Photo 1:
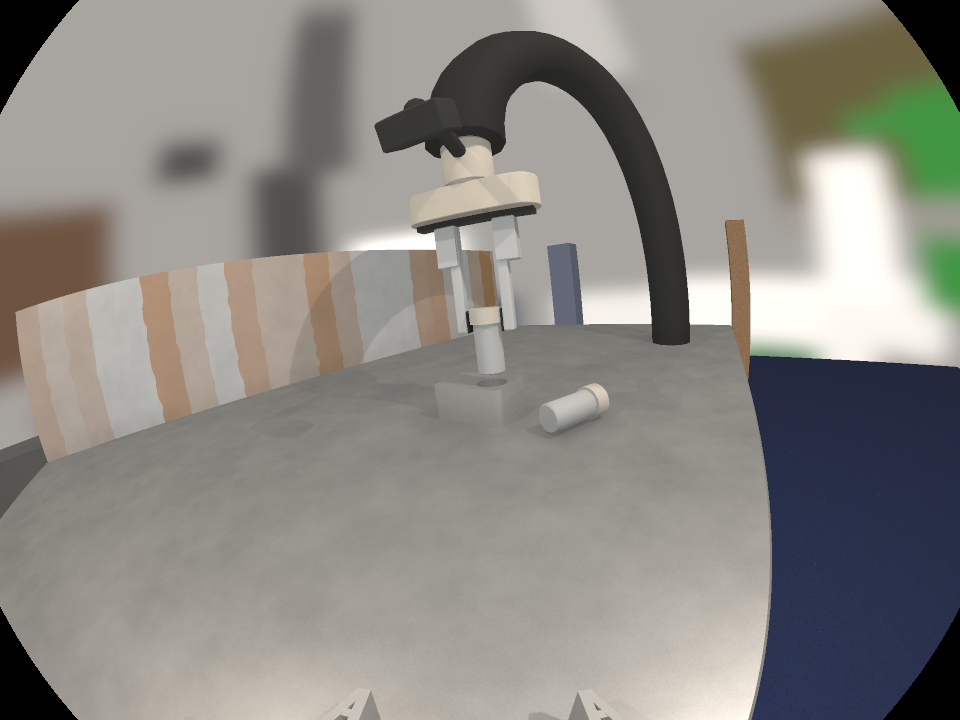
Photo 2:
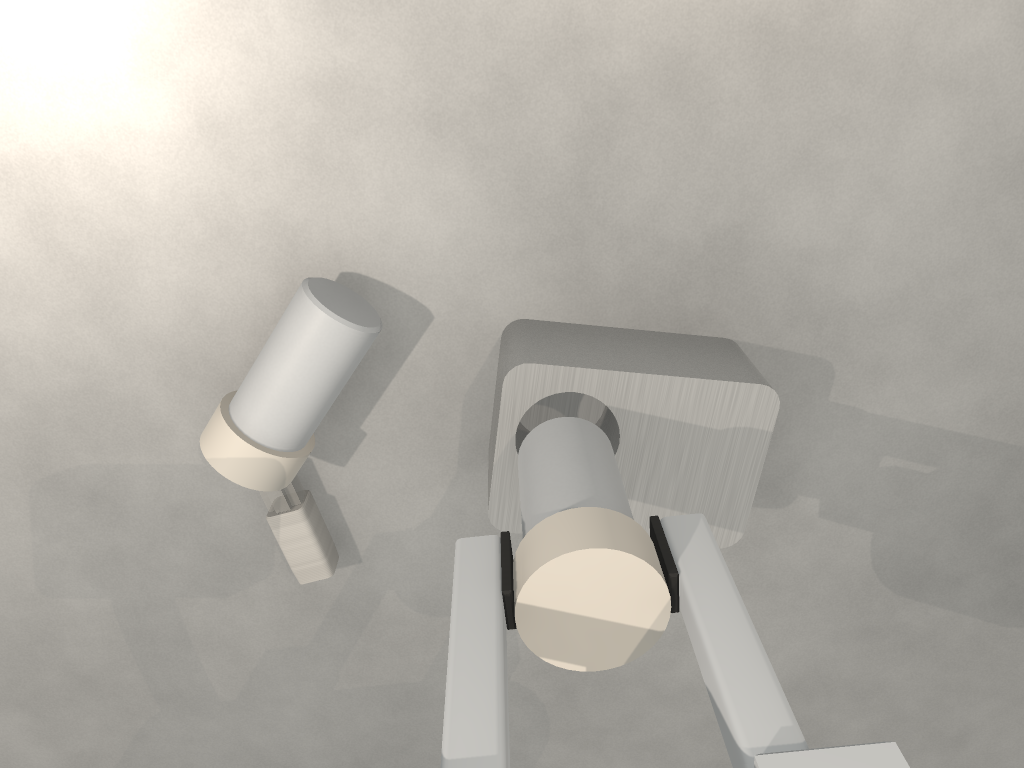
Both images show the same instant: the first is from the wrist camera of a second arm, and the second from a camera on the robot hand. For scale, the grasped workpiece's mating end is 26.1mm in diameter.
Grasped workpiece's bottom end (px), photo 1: (492, 371)
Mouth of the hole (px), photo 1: (491, 382)
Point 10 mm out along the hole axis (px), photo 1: (490, 372)
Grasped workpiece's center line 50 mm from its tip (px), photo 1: (486, 320)
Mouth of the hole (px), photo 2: (567, 439)
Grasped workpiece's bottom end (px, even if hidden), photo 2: (565, 457)
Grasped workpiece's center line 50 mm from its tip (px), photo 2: (586, 575)
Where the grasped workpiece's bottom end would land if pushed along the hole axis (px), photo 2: (561, 438)
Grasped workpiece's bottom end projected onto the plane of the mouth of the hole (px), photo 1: (493, 382)
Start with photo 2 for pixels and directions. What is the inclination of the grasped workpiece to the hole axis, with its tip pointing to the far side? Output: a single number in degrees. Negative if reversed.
0
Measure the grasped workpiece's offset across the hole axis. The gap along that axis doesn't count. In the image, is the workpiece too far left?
Yes
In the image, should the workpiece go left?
No
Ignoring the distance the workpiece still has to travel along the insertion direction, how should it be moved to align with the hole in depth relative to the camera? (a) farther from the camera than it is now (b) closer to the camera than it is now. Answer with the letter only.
a
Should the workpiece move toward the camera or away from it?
away
